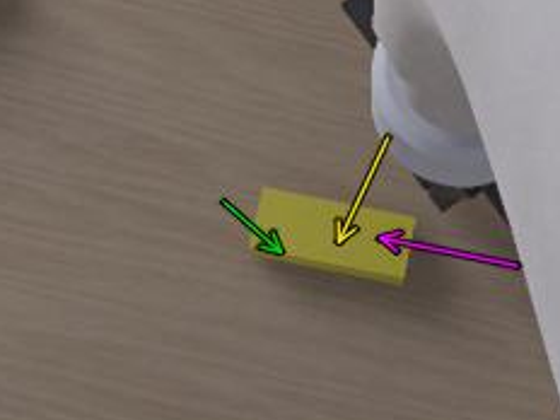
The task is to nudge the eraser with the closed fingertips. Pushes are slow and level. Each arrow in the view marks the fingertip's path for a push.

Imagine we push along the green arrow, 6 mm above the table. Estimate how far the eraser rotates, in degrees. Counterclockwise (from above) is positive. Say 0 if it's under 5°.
21
